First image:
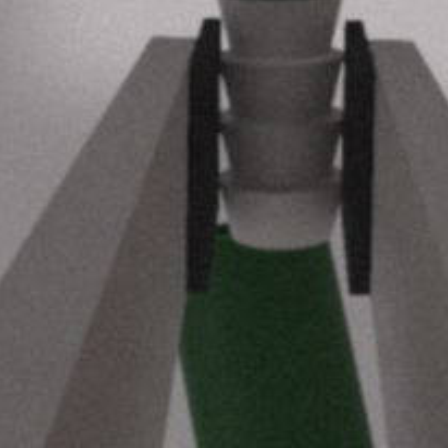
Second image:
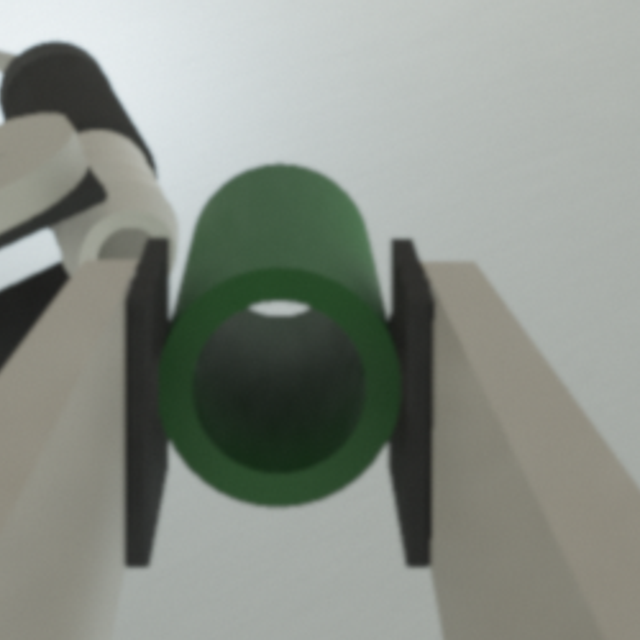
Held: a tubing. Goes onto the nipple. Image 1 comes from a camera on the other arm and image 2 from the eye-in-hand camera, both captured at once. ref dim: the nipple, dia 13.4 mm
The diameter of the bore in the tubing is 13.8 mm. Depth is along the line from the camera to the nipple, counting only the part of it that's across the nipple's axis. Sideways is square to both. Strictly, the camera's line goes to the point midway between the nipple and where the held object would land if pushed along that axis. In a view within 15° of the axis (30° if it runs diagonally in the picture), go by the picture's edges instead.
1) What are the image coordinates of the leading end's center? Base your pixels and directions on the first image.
[240, 225]

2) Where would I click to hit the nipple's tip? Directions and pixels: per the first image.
[282, 233]

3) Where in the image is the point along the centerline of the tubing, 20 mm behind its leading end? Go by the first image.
[277, 406]

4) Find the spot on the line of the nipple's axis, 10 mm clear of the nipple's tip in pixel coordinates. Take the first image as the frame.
[283, 329]

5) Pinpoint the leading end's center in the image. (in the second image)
[280, 251]

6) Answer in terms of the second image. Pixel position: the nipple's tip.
[128, 257]

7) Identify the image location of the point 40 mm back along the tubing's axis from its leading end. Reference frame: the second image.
[279, 368]

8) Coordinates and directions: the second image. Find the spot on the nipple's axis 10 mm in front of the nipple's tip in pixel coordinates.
[144, 292]

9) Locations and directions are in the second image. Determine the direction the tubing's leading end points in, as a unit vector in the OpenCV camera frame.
[-0.02, -0.05, 1.00]

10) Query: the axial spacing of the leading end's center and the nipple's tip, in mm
3.7 mm

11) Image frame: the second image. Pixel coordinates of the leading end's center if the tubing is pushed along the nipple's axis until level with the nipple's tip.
[271, 240]

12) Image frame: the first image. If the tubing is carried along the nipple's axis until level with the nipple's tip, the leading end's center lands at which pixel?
[240, 193]

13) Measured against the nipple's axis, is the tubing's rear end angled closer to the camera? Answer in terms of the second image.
yes

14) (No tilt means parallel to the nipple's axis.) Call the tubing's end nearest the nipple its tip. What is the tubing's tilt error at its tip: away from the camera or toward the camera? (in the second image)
The tip is off by 14° away from the camera.

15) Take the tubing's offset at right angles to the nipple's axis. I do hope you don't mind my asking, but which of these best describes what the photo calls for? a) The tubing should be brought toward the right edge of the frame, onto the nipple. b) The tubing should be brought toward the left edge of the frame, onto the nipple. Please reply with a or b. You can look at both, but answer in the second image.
b

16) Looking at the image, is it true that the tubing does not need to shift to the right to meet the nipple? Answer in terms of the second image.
Yes

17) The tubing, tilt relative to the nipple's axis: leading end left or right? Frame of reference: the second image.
right

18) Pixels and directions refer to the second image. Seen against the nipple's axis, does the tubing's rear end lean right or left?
left
